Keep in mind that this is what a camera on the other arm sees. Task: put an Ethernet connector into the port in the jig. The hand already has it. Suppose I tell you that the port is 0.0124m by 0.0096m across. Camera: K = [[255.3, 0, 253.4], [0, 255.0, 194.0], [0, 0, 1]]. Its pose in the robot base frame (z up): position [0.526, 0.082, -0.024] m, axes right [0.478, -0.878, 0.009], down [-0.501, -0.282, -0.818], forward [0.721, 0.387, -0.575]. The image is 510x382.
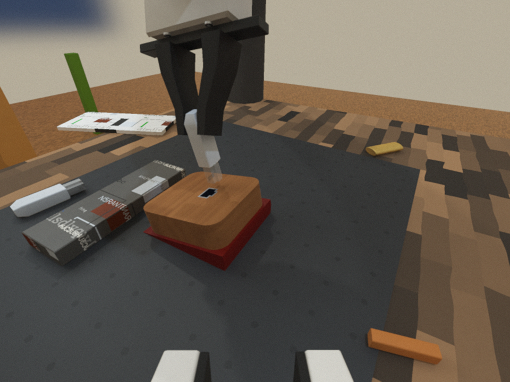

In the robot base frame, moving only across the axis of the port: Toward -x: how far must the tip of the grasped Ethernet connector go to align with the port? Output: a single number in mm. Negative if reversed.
10.4
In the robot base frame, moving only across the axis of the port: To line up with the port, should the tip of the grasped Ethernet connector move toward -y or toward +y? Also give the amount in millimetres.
+y, 1.2 mm
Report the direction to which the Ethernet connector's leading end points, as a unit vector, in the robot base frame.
[0.08, -0.17, -0.98]
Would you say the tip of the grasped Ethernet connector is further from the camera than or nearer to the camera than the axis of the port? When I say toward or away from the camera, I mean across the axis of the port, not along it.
Further
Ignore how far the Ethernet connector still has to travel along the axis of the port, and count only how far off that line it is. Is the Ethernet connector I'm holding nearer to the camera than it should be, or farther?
It's farther than it should be.
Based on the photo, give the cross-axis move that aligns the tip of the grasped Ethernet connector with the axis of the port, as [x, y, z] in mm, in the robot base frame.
[-10.4, 1.2, -0.2]
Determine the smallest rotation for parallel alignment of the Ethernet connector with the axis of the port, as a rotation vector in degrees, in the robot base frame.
[0, 5, -1]
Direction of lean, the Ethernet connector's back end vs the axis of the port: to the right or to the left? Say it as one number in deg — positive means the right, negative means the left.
-3
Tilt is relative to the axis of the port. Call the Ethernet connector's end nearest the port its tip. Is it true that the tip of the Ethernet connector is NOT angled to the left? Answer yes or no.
yes
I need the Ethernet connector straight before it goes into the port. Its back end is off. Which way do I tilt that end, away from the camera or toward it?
Away from the camera.
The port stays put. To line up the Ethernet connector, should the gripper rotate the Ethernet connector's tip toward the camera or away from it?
Rotate the tip 4° toward the camera.
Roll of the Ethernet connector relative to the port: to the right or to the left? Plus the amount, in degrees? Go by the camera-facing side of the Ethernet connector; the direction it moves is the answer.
Can't tell exactly from this view: probably between 9° left and 23° right. A closer look or another angle would help.
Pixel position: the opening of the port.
[208, 192]
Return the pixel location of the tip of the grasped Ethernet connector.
[215, 179]
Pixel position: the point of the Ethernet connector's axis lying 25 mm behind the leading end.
[206, 151]
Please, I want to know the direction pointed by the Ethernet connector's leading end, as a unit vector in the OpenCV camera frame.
[0.18, 0.81, 0.56]
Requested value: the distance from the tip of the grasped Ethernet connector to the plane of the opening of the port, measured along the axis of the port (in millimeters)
6.5 mm
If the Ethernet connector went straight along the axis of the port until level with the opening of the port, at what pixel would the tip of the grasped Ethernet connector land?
[217, 186]
